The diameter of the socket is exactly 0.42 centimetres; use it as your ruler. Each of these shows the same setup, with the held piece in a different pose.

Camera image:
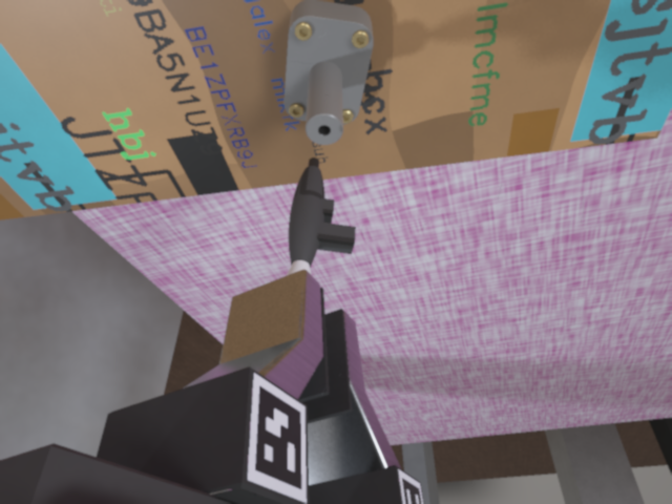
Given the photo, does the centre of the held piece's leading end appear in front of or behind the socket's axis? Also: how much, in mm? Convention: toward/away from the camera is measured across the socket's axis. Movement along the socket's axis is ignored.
2.0 mm behind
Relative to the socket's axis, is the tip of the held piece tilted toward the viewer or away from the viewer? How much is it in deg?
4° toward
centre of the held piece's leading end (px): [314, 161]
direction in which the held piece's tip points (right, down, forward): [0.06, -0.82, 0.57]

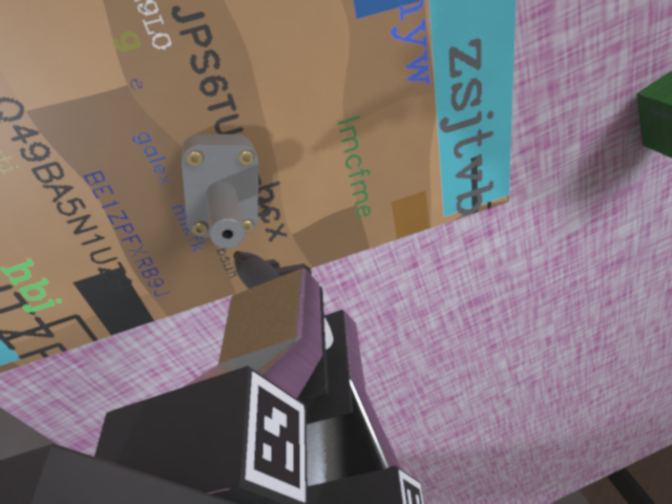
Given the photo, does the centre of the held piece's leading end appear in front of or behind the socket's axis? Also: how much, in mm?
2.6 mm behind
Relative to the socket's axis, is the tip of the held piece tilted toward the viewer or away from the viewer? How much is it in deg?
15° away
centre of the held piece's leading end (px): [237, 255]
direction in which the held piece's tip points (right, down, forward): [-0.46, -0.27, 0.85]

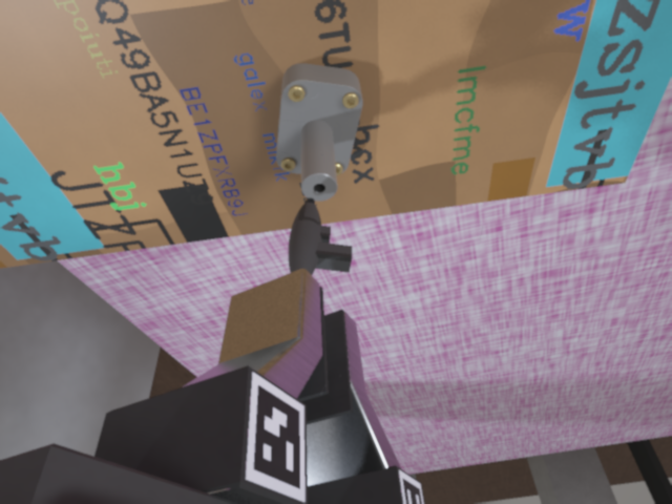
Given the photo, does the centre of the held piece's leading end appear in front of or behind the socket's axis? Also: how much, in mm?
2.6 mm behind
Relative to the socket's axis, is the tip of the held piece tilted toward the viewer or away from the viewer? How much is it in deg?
11° away
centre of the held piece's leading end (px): [310, 201]
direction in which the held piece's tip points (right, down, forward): [0.02, -0.61, 0.79]

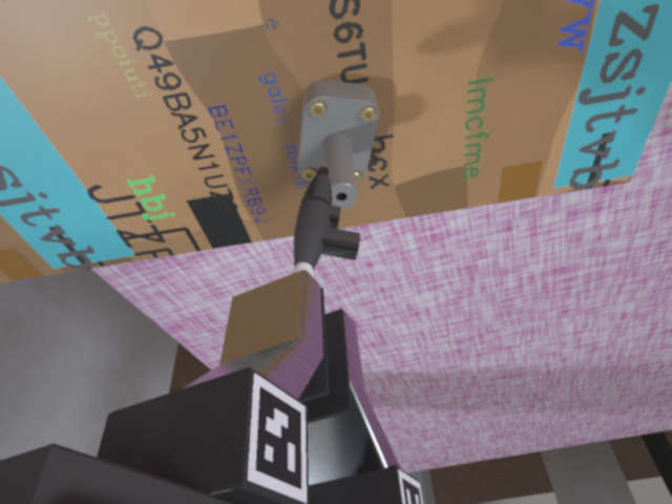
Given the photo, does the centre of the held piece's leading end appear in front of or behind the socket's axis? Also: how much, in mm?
23.0 mm in front
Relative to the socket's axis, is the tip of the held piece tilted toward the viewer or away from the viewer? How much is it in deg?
2° toward
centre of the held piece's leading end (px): [323, 170]
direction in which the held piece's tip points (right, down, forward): [0.12, -0.78, 0.62]
